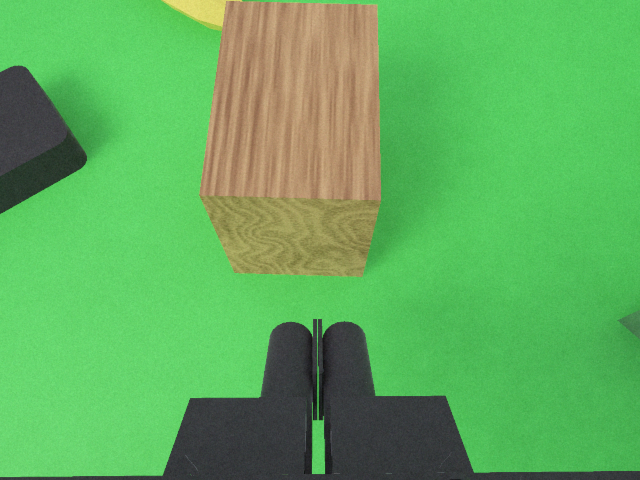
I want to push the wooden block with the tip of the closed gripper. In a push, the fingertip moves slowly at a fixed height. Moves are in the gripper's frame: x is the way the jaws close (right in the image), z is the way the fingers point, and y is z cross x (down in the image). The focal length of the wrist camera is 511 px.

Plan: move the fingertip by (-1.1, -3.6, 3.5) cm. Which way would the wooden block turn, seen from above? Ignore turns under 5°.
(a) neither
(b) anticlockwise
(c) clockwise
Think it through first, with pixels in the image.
The push goes from (317, 340) to (275, 161).
In the image, it goes mostly up.
The center of mass is at (299, 150). Projected to the push's height, it's at (298, 123).
The push's line passes left of the center of mass.
Pushing up, left of the center of mass, turns it clockwise.
Answer: c

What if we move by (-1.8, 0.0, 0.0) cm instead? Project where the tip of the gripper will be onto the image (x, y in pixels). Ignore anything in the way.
(242, 340)

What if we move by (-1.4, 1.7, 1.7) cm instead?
(267, 361)

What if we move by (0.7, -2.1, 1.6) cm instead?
(343, 234)
